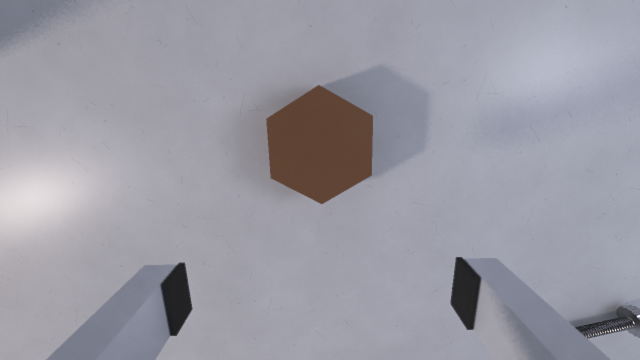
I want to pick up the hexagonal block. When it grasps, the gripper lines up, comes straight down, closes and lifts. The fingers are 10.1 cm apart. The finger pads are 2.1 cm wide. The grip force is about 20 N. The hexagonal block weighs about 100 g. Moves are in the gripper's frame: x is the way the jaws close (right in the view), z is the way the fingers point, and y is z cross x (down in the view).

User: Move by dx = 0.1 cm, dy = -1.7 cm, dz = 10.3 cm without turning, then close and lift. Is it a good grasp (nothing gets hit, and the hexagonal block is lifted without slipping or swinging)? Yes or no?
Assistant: Yes

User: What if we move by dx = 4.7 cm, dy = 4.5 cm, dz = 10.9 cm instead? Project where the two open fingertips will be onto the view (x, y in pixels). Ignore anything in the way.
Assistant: (315, 248) and (443, 245)

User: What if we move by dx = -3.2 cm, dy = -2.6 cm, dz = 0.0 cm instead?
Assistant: (89, 224) and (371, 218)
